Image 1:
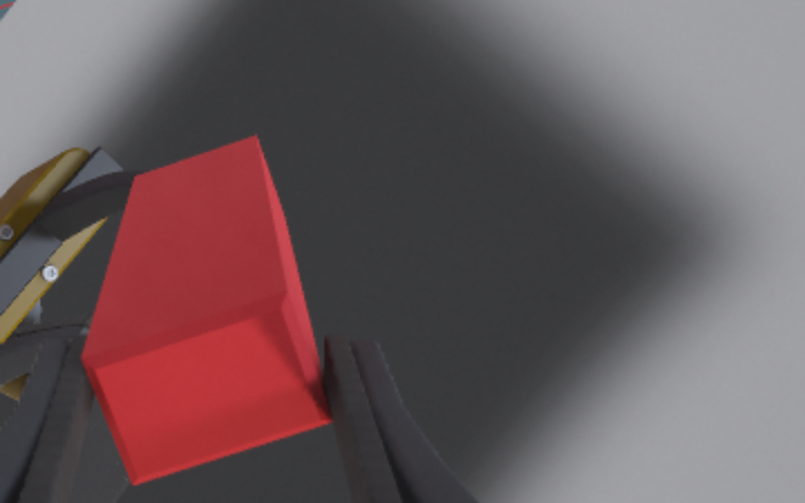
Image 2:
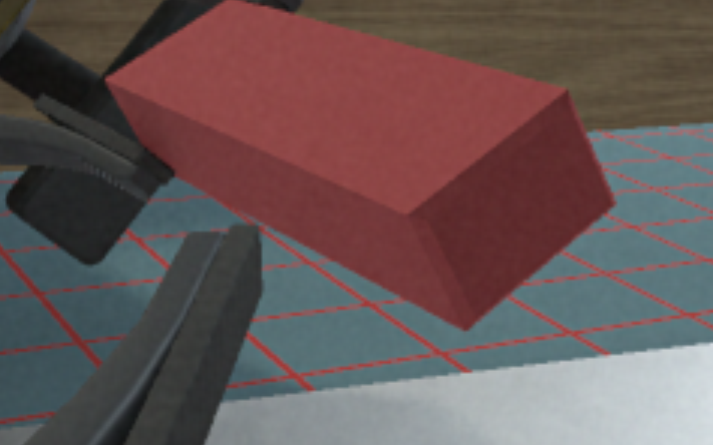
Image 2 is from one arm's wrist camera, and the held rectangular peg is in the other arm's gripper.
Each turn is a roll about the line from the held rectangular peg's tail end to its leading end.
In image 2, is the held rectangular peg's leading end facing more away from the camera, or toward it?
toward
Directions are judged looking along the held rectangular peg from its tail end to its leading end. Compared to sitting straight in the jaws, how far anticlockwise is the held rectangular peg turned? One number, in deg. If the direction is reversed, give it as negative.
19
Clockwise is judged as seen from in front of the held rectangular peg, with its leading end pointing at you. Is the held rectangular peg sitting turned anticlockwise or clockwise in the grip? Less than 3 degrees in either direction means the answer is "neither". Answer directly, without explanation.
clockwise
